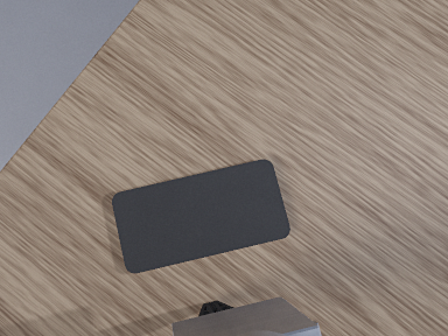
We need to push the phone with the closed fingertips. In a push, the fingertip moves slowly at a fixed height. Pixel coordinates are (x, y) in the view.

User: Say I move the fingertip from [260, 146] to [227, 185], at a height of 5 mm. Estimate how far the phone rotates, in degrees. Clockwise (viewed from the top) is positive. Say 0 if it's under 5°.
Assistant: 10
